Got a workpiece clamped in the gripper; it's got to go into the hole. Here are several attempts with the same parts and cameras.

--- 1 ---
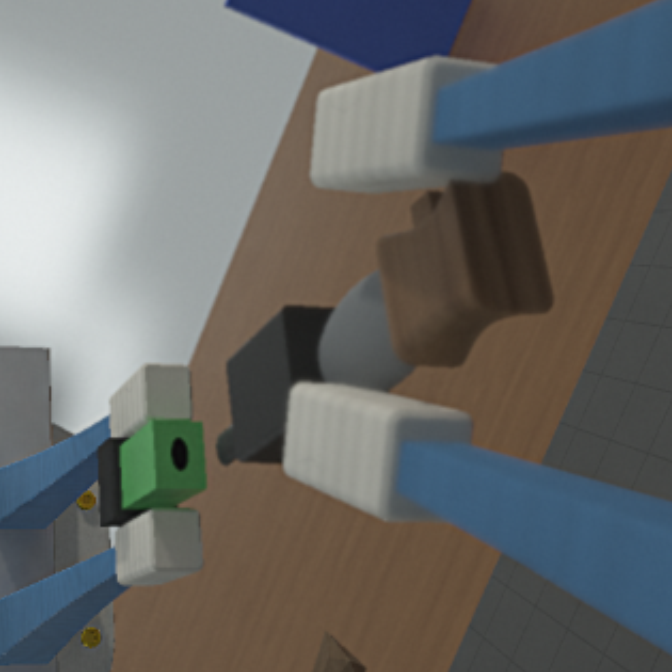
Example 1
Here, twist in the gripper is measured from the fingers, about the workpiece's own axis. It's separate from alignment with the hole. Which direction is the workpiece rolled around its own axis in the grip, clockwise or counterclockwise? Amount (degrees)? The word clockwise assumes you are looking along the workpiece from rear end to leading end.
0.0 degrees
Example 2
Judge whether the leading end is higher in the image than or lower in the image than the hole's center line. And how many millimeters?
3 mm lower
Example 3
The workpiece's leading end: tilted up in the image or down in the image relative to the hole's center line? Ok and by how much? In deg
3.8 degrees down
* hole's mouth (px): (179, 454)

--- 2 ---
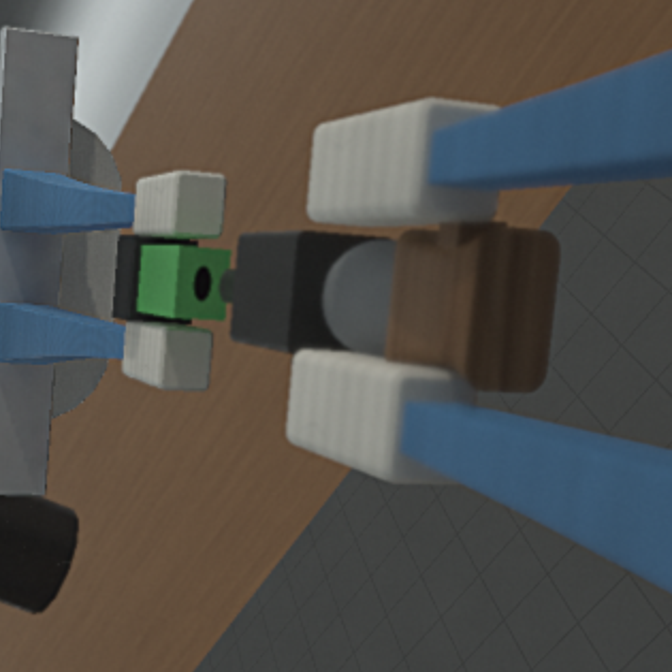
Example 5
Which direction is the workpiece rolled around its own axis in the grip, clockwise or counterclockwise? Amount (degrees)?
0.0 degrees
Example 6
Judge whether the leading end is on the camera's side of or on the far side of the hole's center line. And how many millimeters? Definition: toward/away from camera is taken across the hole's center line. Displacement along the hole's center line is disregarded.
0 mm
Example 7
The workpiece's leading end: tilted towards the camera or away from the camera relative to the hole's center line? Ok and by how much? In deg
0.0 degrees
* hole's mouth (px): (202, 283)

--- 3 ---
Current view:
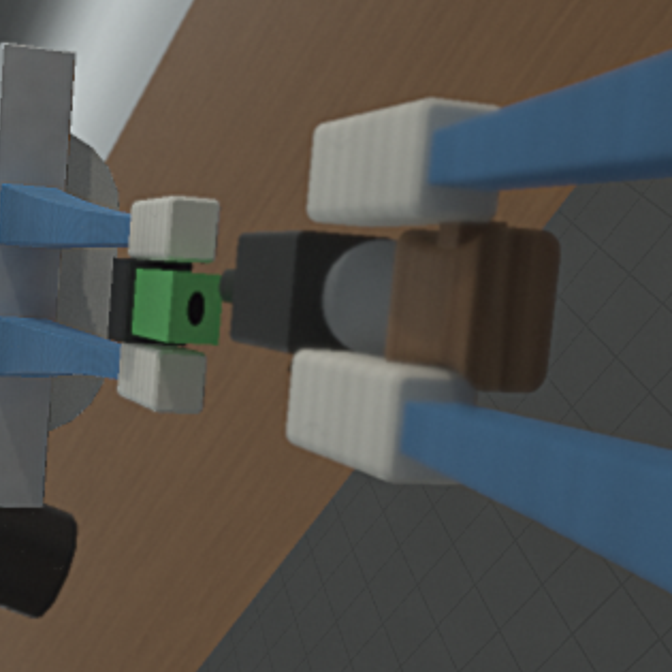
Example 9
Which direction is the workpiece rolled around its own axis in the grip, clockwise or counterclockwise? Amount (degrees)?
0.0 degrees
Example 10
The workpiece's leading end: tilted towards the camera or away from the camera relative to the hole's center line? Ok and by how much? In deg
0.0 degrees
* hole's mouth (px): (196, 308)

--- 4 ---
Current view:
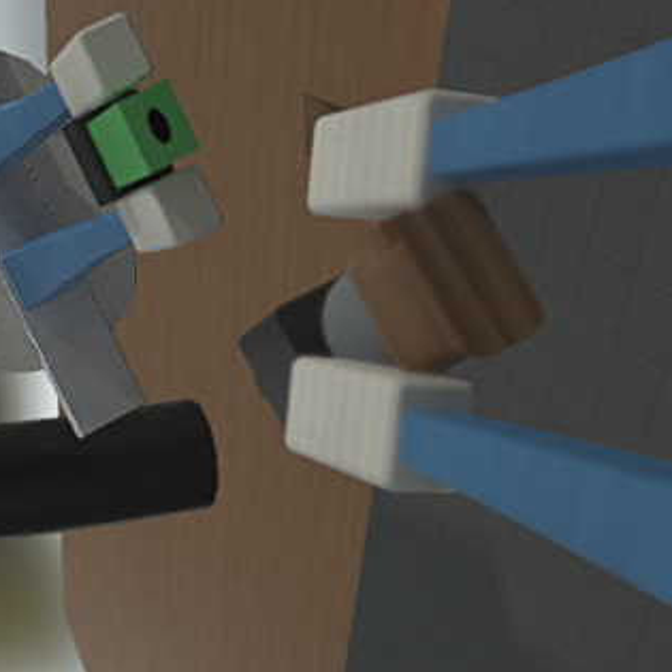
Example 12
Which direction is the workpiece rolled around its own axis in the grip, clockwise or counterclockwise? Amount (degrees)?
30.4 degrees counterclockwise
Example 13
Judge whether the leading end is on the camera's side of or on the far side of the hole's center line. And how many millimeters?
9 mm to the far side
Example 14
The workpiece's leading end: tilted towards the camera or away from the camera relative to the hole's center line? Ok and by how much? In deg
4.9 degrees away
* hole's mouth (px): (159, 125)

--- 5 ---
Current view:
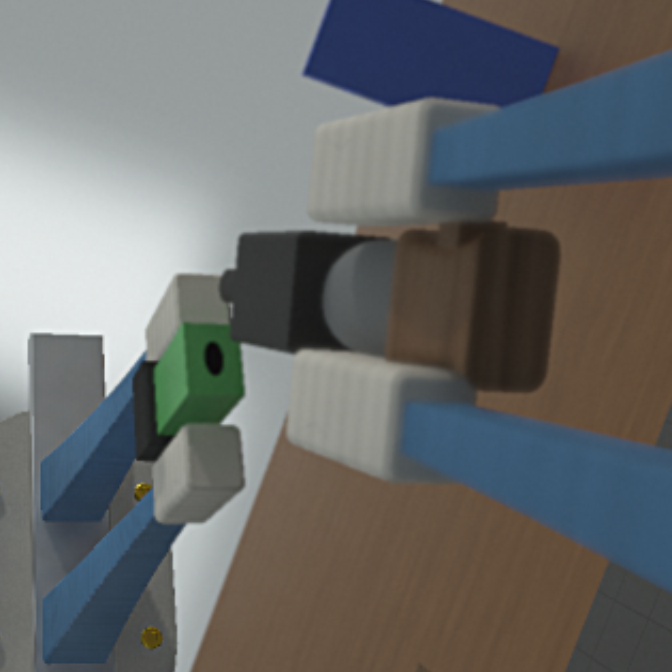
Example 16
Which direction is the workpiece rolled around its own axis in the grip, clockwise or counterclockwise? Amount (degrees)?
0.0 degrees
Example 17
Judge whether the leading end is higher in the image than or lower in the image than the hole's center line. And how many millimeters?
9 mm higher
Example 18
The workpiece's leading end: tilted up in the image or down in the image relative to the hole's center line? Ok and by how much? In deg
27.4 degrees up
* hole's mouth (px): (214, 358)

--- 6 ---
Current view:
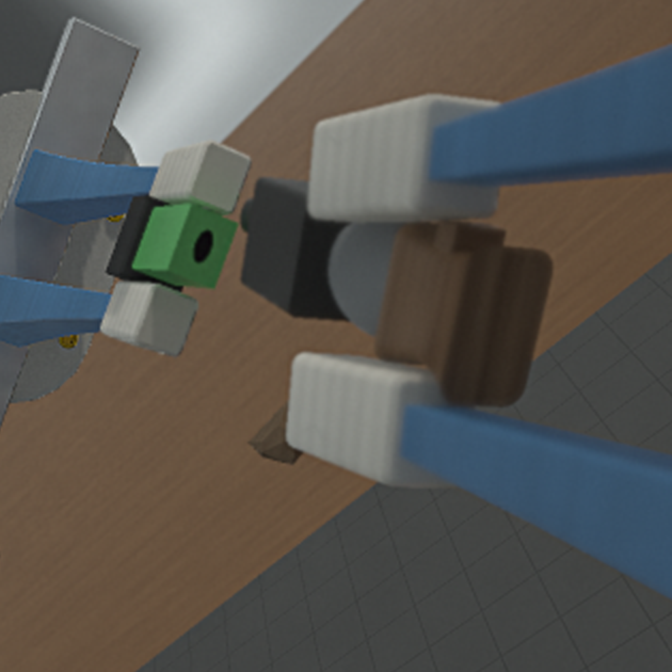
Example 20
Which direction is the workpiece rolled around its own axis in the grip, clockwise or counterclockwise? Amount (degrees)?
0.3 degrees clockwise
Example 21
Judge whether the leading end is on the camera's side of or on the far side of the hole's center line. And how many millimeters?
2 mm to the far side
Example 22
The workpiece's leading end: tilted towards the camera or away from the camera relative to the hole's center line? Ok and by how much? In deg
4.1 degrees away
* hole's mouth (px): (203, 246)

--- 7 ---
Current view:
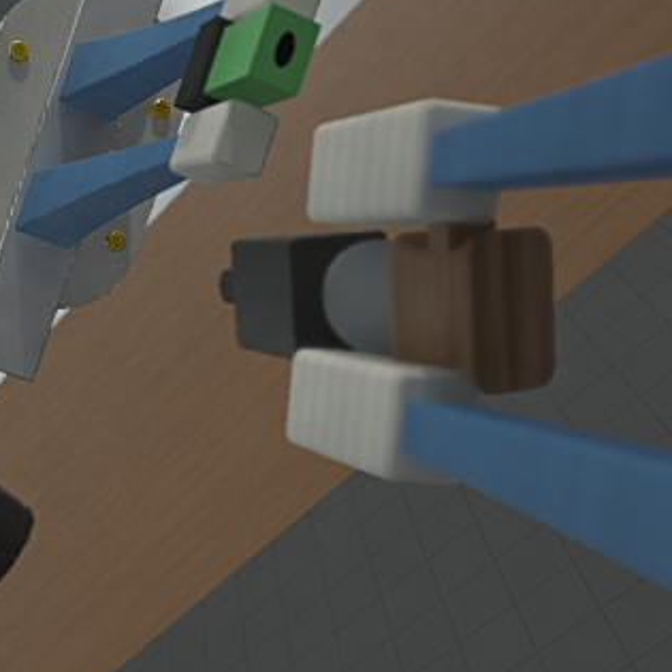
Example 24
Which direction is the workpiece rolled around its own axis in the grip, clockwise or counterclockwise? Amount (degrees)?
9.2 degrees counterclockwise
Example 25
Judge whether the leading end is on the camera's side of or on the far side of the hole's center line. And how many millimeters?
14 mm to the camera's side
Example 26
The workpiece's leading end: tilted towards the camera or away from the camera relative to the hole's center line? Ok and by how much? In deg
0.8 degrees towards
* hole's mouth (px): (285, 49)

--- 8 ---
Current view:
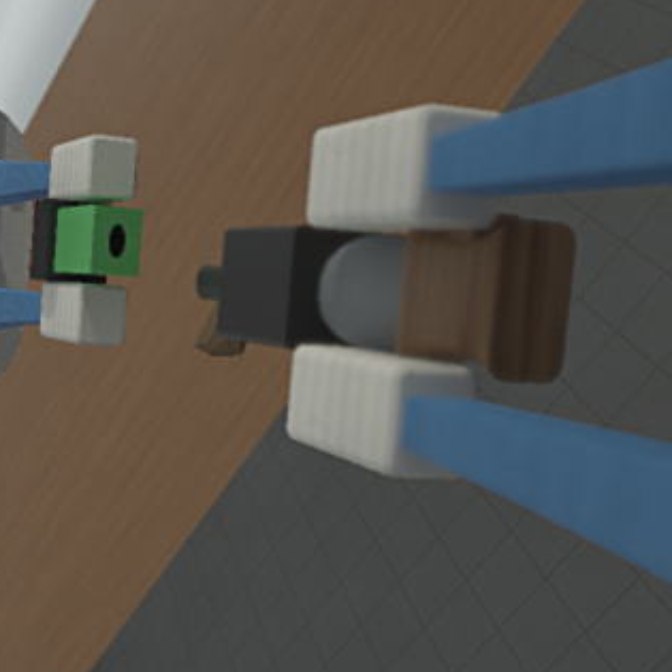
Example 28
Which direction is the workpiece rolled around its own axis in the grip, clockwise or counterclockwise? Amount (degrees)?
0.0 degrees
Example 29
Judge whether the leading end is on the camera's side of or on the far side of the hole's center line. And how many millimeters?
4 mm to the far side
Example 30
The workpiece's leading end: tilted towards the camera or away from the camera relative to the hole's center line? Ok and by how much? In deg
0.0 degrees
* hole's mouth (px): (117, 241)
